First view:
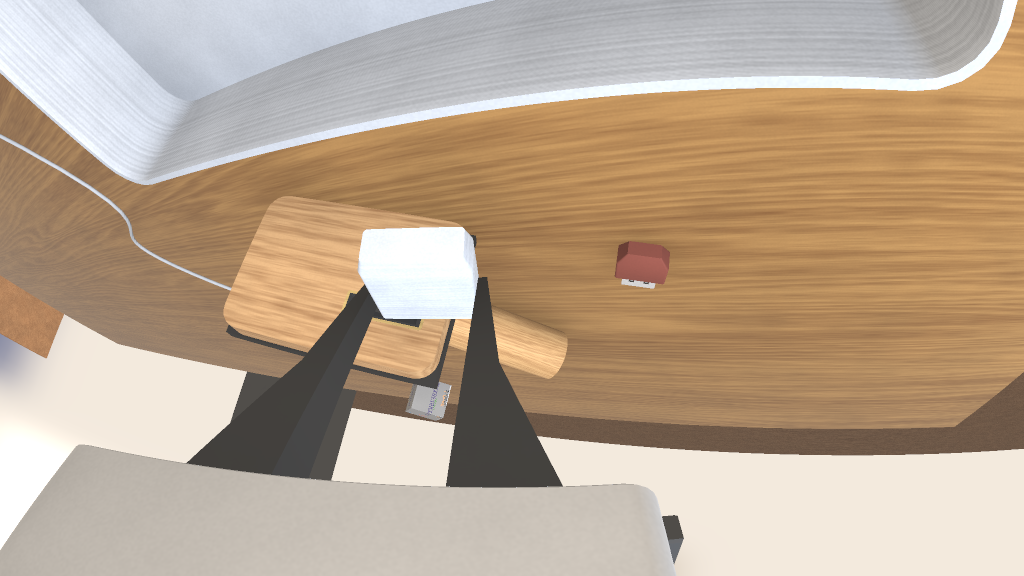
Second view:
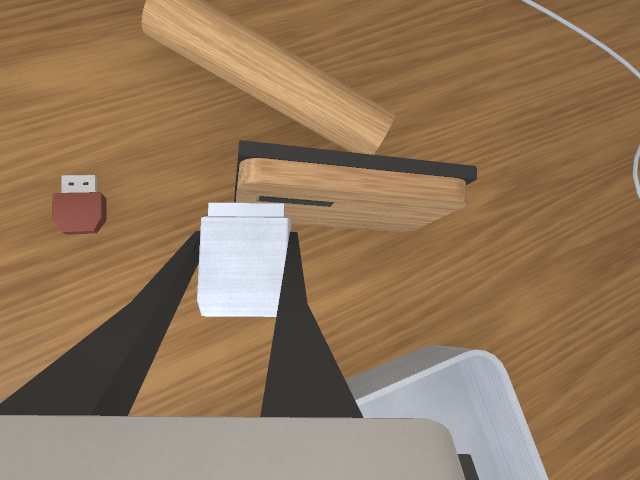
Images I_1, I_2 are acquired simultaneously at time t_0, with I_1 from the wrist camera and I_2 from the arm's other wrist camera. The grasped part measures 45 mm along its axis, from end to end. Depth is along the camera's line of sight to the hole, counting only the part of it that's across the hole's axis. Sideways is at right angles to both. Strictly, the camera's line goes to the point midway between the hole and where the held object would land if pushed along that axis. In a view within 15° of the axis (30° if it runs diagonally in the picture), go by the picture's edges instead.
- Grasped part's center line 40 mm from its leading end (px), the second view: (244, 302)
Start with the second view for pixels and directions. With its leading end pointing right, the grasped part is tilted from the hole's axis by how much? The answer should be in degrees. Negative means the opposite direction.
-1.2
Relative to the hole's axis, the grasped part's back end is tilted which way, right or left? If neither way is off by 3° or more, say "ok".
ok
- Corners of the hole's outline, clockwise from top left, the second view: (259, 195), (334, 202), (330, 206), (258, 201)
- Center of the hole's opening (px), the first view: (383, 309)
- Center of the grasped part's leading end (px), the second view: (247, 204)
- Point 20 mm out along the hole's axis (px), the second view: (294, 248)
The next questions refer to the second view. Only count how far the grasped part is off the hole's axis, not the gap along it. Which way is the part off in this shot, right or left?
It's off to the left.
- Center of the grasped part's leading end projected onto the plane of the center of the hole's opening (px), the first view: (434, 312)
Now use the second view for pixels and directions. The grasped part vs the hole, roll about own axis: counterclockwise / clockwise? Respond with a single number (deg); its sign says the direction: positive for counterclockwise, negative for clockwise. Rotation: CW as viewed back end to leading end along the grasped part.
12.2
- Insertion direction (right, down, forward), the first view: [0.00, 0.43, 0.90]
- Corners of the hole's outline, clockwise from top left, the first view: (350, 292), (424, 308), (418, 327), (343, 311)
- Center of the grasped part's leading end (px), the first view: (434, 309)
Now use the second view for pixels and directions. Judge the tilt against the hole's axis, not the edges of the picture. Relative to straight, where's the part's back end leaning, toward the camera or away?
It's leaning away from the camera.
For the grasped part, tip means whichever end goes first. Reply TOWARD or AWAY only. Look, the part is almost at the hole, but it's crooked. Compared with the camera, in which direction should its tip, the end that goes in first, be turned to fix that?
AWAY
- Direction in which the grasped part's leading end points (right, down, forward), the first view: [0.01, 0.46, 0.89]
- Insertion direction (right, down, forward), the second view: [0.02, -0.98, 0.19]
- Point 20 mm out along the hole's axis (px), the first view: (370, 287)
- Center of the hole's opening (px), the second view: (296, 201)
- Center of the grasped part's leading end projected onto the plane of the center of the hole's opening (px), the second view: (248, 199)
